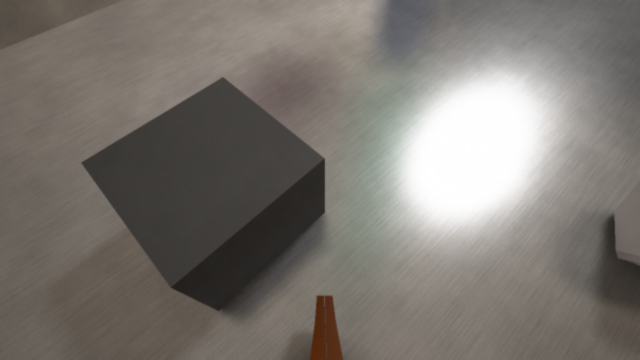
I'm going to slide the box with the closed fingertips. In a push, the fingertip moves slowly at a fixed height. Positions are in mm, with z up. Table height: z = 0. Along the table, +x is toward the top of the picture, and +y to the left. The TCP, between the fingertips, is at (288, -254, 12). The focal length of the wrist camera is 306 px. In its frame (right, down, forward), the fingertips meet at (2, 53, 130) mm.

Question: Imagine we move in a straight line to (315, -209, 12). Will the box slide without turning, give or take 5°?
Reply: No
